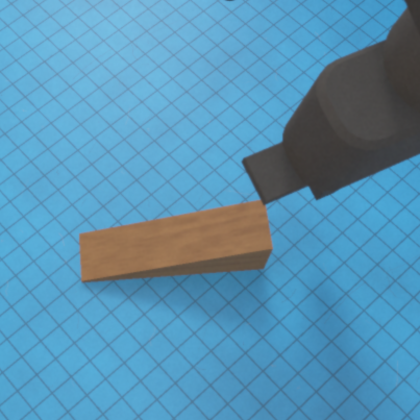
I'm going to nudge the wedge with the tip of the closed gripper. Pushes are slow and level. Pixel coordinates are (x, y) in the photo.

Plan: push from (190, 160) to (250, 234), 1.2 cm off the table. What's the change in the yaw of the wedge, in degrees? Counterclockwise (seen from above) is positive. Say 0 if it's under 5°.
-23
